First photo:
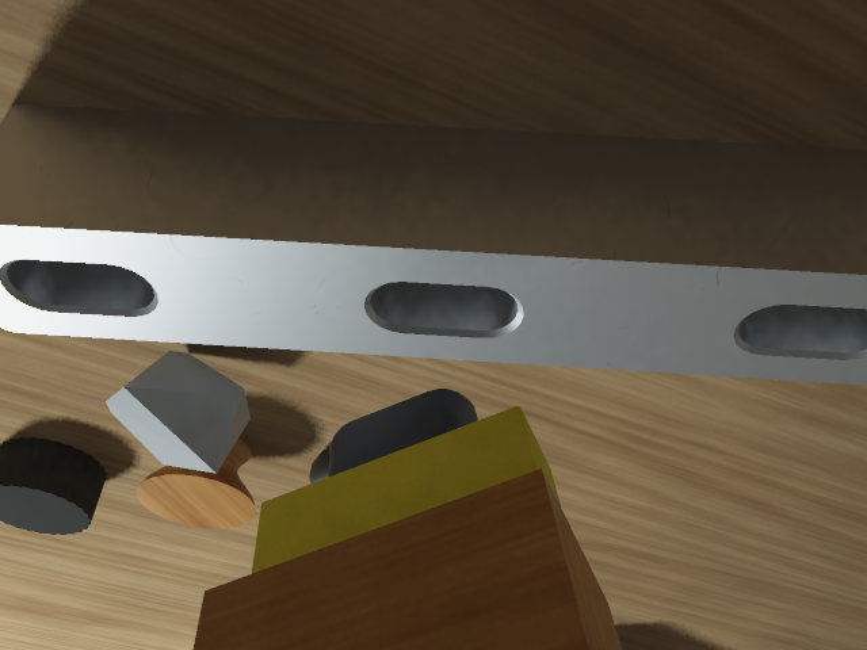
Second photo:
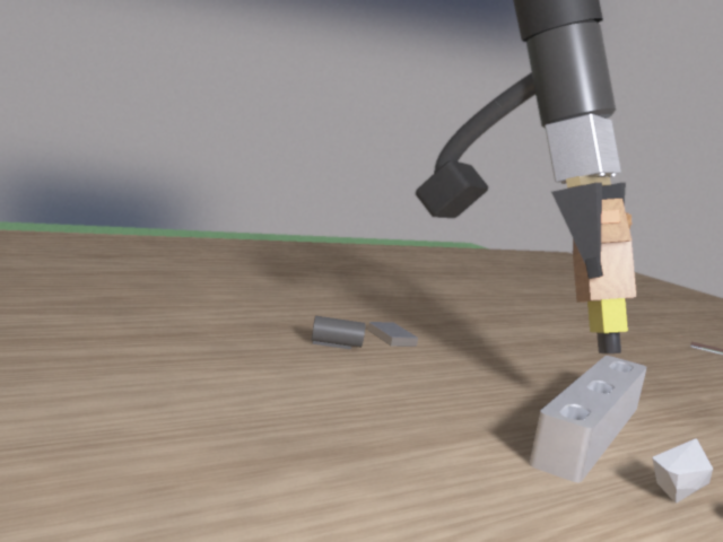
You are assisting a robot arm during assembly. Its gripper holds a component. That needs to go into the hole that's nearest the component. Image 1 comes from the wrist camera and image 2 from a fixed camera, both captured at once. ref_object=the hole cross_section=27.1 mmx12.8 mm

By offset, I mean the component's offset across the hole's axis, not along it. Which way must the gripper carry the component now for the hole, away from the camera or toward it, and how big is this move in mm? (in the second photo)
Away from the camera, 5.5 mm.
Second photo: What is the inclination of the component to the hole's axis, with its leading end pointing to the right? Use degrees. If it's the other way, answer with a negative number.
+17
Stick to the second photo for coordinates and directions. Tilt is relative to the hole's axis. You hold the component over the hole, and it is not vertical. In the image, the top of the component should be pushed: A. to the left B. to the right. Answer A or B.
B
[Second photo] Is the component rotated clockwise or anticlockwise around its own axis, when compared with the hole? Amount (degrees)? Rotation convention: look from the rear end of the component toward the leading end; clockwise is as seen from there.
Anticlockwise, 24°
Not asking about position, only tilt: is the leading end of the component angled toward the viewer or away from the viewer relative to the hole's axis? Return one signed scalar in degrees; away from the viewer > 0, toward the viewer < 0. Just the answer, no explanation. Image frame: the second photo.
-11
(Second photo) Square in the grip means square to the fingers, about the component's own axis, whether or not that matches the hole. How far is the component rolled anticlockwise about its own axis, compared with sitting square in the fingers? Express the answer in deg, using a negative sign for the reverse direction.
+26
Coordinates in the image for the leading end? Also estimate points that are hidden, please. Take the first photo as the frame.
(402, 428)
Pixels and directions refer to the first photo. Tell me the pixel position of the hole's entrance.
(443, 311)
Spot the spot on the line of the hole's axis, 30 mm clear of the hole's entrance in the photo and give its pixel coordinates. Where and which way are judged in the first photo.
(433, 455)
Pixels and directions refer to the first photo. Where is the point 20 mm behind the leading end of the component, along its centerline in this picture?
(408, 517)
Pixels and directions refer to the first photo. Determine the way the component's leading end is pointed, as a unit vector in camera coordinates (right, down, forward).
[-0.07, -0.54, 0.84]
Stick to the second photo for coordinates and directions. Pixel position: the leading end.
(609, 353)
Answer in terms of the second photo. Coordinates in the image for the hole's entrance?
(601, 386)
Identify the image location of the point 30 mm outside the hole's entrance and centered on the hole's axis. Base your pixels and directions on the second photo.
(611, 343)
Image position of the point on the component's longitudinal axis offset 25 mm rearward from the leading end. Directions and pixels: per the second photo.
(606, 314)
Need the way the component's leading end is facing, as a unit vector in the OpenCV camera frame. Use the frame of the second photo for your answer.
[0.07, 1.00, -0.07]
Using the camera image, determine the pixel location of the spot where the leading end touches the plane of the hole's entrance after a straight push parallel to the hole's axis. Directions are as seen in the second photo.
(601, 389)
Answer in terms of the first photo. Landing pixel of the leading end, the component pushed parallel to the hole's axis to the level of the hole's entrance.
(414, 314)
